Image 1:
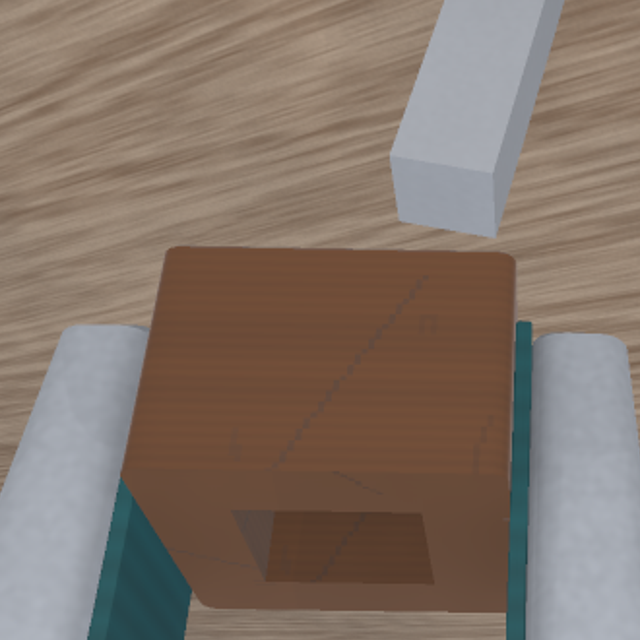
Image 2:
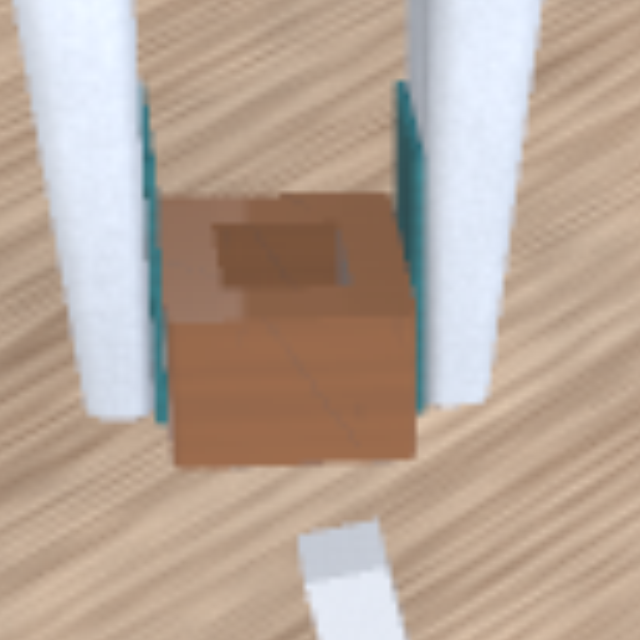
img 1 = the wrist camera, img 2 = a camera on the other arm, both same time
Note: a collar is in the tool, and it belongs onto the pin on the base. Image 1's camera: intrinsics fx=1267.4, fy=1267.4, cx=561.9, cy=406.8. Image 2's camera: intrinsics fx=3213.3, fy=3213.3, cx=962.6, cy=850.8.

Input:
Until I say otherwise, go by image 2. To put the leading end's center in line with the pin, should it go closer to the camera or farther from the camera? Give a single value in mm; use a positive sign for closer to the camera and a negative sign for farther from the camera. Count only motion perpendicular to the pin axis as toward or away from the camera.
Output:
+3.0
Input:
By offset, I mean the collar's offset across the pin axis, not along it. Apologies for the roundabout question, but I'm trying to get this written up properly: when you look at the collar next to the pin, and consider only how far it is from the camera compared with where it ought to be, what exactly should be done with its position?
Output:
Move it closer to the camera
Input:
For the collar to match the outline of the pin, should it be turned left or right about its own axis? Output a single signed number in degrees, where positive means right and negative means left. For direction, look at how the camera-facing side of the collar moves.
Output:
0.0
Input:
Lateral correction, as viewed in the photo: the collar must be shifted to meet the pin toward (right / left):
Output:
Right
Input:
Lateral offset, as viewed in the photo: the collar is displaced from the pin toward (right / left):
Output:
Left
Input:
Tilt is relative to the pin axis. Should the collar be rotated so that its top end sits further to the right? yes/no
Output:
no
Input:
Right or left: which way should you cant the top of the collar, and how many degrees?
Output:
Left, 11.1 degrees
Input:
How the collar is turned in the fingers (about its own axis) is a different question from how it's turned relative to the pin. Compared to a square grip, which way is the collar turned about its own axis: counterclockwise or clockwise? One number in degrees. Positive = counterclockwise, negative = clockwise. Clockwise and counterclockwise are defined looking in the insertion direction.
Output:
0.0
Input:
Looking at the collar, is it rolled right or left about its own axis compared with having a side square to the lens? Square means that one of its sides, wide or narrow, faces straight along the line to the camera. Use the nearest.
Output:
right
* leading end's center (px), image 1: (360, 341)
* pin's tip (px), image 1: (444, 198)
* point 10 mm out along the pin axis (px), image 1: (407, 312)
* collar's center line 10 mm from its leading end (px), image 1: (345, 482)
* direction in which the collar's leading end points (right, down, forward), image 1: [0.01, -0.87, 0.50]
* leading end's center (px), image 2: (284, 401)
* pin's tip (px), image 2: (341, 551)
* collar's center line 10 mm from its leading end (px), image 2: (282, 300)
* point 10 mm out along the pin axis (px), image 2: (317, 459)
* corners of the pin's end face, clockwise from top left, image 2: (296, 536), (377, 519), (387, 567), (304, 584)
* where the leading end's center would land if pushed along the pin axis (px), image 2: (320, 536)
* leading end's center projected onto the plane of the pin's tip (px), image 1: (419, 167)
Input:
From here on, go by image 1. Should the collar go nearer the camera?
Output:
No
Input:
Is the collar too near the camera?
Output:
Yes
